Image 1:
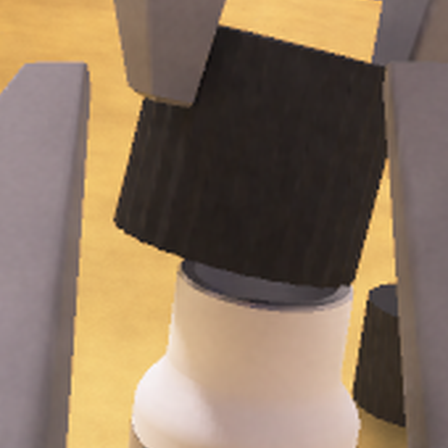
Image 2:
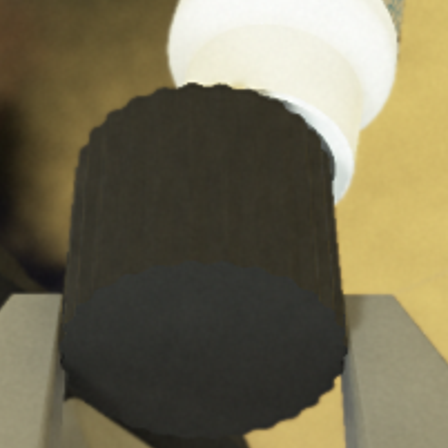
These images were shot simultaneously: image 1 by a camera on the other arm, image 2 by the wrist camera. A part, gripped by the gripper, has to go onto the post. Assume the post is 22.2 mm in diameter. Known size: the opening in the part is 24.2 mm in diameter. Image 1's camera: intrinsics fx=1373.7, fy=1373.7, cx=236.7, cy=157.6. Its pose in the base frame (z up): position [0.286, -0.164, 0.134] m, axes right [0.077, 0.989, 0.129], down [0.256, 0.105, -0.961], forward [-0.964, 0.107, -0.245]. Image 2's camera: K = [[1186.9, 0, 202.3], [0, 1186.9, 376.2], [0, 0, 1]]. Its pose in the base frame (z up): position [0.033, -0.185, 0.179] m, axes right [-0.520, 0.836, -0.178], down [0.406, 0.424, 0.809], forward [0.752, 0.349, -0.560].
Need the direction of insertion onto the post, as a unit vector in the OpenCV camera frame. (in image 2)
[0.18, -0.81, 0.56]
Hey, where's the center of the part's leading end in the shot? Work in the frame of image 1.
[234, 249]
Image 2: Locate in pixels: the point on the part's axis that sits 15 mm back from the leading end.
[203, 280]
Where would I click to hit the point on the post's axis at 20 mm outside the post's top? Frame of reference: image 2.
[231, 294]
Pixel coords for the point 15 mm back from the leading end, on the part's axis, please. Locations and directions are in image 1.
[264, 130]
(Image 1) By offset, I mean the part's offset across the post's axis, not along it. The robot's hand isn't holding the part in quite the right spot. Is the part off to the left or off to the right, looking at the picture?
It's off to the left.
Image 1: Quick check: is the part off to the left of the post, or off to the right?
It's off to the left.
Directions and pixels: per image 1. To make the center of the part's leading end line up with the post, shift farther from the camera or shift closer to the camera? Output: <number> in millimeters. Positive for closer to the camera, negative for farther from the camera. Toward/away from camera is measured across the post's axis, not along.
-4.1
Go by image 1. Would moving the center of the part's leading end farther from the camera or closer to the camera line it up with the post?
farther
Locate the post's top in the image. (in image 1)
[266, 275]
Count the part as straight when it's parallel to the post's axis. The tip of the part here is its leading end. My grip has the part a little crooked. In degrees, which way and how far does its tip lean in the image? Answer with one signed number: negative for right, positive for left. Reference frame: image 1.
6.4°
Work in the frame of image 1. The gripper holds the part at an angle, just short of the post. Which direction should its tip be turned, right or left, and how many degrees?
Right, 6.4 degrees
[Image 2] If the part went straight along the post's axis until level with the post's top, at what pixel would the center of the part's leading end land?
[209, 159]
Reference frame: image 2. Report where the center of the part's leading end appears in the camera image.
[203, 184]
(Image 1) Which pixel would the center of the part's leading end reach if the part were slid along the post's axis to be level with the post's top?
[229, 281]
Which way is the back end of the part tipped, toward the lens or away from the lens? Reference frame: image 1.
Away from the lens
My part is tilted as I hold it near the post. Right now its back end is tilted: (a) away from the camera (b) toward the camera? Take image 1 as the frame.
a
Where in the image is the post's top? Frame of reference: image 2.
[258, 163]
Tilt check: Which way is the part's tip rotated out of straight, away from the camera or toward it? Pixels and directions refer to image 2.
The tip is rotated 3.7° away from the camera.
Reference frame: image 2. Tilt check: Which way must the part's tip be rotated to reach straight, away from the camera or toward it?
The tip must be rotated 3.7° toward the camera.
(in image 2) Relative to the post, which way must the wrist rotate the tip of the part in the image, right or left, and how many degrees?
Right, 9.8 degrees
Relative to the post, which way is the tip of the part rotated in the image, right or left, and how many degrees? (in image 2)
Left, 9.8 degrees
